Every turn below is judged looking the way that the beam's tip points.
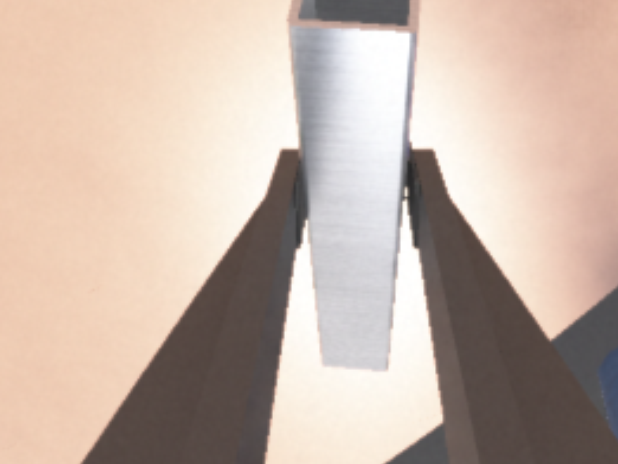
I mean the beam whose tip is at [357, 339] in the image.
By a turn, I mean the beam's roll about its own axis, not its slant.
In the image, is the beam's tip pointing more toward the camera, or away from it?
away
